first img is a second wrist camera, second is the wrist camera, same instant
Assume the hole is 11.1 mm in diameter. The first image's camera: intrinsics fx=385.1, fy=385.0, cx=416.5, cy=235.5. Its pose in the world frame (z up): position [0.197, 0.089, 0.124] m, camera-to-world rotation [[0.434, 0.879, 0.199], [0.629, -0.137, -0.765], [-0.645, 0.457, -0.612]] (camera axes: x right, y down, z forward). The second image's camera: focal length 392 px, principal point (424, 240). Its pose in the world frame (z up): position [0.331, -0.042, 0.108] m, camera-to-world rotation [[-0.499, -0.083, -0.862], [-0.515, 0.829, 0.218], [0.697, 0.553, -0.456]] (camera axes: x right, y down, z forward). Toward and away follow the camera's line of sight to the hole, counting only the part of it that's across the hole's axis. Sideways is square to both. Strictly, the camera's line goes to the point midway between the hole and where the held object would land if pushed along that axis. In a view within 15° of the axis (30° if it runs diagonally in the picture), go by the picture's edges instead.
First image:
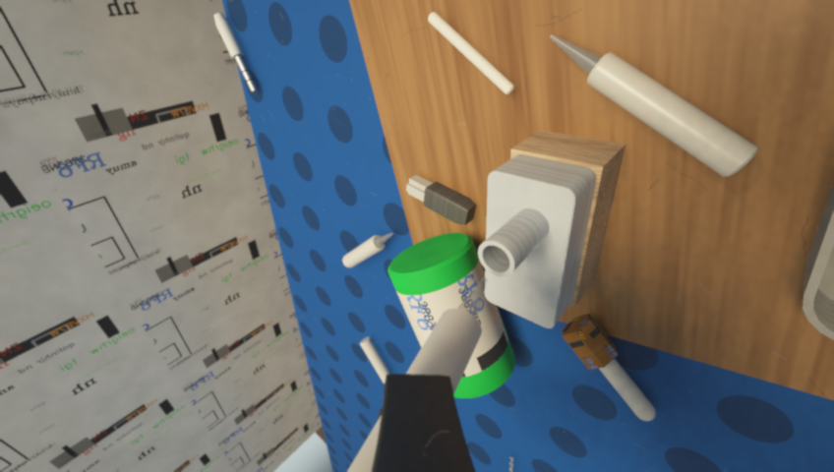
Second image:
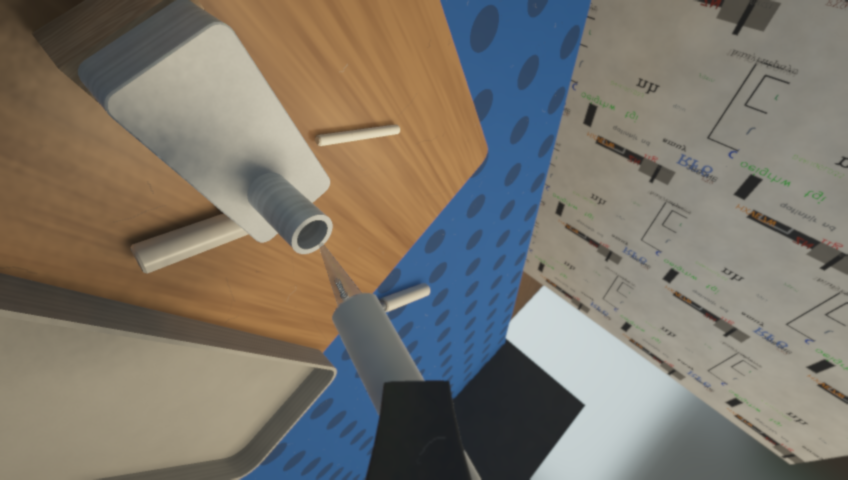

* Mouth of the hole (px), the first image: (495, 259)
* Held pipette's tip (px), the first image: (485, 279)
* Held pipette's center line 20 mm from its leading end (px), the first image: (465, 317)
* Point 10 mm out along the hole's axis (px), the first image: (480, 273)
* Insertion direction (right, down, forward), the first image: [0.65, -0.46, 0.61]
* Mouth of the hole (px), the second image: (312, 234)
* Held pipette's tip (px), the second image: (320, 244)
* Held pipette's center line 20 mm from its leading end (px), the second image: (349, 297)
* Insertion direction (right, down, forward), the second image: [-0.70, -0.55, 0.46]
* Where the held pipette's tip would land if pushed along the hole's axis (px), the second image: (306, 230)
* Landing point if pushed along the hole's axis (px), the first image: (496, 267)
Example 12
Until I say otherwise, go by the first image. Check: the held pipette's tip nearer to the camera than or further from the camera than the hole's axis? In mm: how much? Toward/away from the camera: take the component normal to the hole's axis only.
3 mm further
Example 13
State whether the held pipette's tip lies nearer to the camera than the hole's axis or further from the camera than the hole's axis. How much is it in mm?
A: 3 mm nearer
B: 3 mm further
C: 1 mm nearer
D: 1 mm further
B
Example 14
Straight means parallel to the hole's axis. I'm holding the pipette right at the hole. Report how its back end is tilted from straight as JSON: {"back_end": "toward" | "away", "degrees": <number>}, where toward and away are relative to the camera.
{"back_end": "toward", "degrees": 9}
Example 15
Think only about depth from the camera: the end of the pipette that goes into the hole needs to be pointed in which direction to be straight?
Toward the camera
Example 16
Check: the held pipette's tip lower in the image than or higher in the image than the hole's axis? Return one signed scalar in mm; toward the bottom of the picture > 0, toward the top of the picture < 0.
2
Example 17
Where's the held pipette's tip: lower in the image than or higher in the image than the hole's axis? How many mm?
2 mm lower
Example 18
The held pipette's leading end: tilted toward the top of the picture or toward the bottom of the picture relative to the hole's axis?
Up
